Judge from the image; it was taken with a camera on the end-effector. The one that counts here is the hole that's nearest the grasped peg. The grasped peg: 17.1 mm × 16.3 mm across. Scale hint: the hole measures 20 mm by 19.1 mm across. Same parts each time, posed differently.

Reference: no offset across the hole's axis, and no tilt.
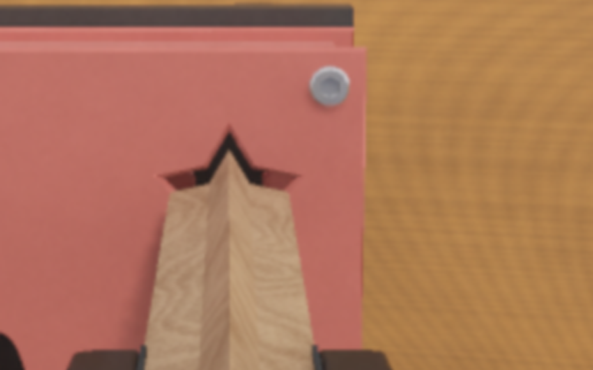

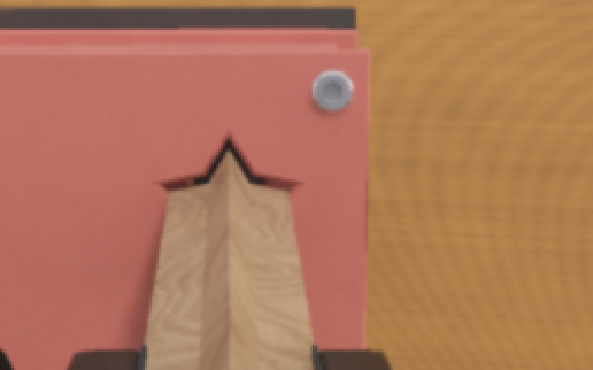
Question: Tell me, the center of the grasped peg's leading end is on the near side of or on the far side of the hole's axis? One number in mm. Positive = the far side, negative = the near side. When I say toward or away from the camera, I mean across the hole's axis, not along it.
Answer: 0.4
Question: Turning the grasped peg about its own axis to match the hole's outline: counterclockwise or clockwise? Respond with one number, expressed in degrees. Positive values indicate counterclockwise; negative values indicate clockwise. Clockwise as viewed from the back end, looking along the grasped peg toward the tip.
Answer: 0
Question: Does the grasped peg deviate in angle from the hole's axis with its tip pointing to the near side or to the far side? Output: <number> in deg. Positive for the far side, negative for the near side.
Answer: 0
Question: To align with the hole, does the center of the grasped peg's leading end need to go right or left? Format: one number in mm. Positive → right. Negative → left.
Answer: 0.0
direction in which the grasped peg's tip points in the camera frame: [-0.01, -0.19, 0.98]
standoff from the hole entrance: 0.2 mm

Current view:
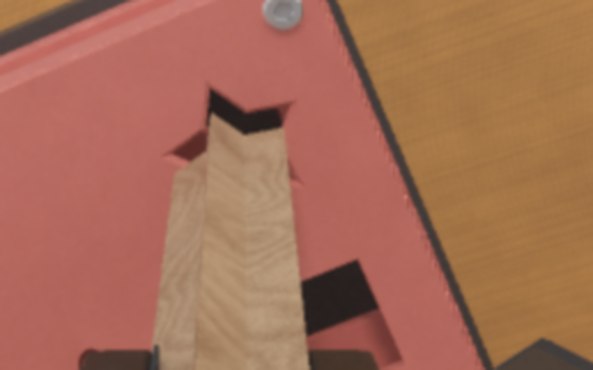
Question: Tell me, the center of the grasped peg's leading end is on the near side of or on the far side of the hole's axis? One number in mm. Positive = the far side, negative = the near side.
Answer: -0.5
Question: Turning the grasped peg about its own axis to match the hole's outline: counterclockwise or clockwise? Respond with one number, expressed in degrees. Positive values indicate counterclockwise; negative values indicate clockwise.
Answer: 0
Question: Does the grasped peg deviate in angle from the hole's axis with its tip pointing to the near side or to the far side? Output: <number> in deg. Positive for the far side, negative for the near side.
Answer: 0
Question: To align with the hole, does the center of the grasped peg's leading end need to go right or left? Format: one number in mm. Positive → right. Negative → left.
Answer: 0.2
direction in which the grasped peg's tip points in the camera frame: [0.00, -0.29, 0.96]
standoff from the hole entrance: 9.3 mm

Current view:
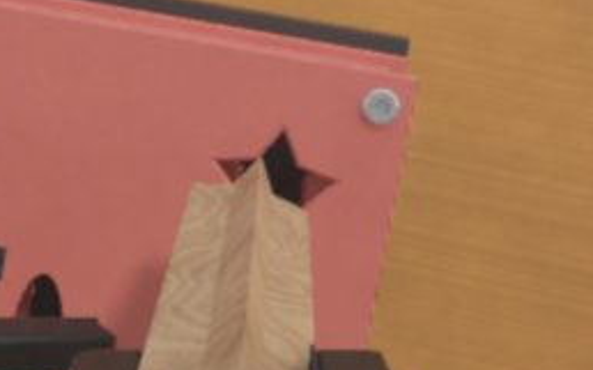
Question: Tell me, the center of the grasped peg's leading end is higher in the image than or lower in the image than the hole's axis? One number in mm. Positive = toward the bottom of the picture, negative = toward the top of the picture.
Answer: -3.4
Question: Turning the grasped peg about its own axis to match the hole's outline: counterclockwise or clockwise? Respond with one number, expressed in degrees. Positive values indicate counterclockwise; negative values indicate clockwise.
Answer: 4
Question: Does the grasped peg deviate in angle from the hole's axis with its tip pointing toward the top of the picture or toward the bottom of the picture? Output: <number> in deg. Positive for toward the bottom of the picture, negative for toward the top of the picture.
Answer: 0
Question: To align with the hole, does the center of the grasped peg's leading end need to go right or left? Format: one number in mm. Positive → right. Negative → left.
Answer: 3.5
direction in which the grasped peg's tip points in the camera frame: [0.04, -0.18, 0.98]
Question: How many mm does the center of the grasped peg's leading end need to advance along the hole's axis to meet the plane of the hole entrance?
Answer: Unclear when looking along the axis: probably 7 to 31 mm. A look from the side would settle it.

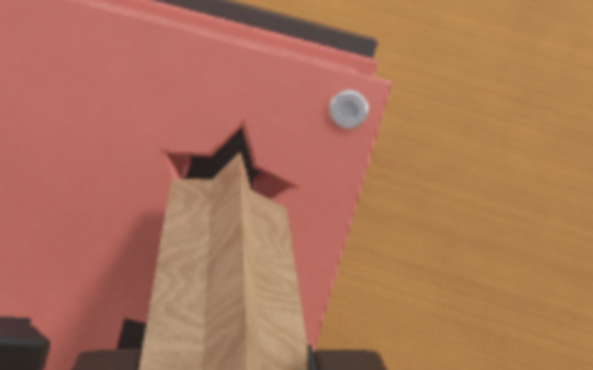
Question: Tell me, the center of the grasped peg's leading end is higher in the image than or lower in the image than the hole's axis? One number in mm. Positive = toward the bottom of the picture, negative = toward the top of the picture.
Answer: 0.0
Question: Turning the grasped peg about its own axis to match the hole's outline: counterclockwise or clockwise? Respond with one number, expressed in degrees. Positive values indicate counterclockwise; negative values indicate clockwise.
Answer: 0
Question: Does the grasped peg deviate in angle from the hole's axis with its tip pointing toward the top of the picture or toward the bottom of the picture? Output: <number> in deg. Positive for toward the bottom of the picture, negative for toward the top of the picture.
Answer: 0
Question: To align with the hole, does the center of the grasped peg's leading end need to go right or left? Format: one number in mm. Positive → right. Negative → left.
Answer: 0.0
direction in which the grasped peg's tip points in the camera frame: [-0.01, -0.19, 0.98]
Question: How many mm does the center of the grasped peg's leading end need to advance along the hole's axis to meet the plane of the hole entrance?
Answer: Unclear when looking along the axis: probably 0 to 14 mm. A look from the side would settle it.

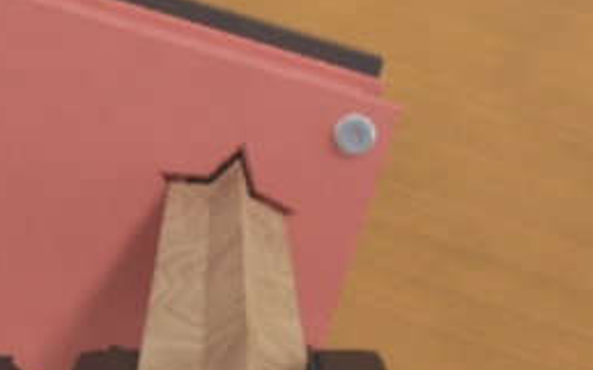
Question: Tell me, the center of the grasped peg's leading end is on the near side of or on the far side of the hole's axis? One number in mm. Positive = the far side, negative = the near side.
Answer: -0.1
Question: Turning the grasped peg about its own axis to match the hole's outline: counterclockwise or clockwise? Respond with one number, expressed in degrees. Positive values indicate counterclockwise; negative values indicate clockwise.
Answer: 0
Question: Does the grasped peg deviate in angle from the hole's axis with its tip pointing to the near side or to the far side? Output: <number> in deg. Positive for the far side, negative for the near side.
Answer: 1
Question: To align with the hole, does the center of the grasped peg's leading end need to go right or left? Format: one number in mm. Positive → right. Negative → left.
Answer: -0.1
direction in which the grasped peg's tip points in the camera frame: [-0.01, -0.17, 0.98]
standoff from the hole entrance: 0.5 mm

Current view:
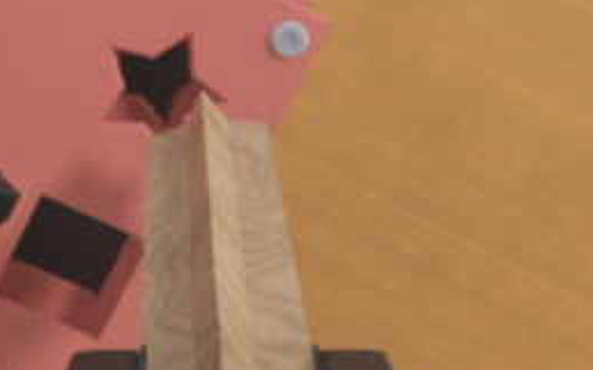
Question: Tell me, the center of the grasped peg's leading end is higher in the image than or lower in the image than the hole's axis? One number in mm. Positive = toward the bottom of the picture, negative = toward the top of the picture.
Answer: 1.6
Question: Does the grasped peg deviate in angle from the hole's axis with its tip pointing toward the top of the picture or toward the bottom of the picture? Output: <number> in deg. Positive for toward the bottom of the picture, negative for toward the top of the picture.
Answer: -6
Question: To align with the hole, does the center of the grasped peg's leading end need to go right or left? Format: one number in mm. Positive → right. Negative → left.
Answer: -5.9
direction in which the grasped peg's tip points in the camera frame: [-0.05, -0.33, 0.94]
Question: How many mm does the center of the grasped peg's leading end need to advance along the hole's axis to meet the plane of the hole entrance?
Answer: Unclear when looking along the axis: probably 8 to 31 mm. A look from the side would settle it.

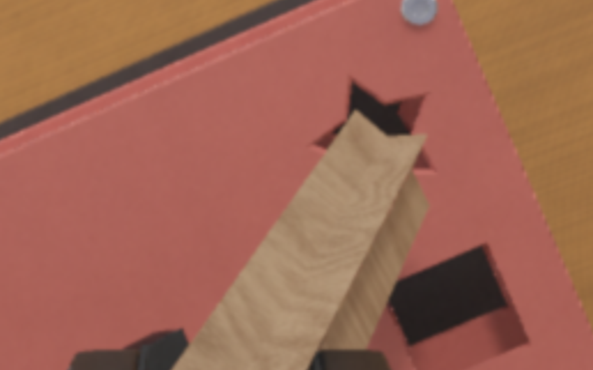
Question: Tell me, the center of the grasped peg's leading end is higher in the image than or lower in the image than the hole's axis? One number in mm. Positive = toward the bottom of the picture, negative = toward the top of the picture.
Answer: -2.0
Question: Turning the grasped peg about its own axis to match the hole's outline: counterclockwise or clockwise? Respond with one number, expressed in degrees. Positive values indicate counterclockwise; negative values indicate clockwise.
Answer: 3
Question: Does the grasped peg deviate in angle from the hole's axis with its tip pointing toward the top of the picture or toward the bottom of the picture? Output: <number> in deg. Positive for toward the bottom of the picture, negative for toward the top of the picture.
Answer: -8
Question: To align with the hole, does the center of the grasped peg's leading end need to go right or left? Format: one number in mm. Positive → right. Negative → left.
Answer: 3.0
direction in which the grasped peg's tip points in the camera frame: [0.28, -0.29, 0.91]
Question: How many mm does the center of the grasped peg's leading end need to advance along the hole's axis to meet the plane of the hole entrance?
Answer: Unclear when looking along the axis: probably 11 to 35 mm. A look from the side would settle it.
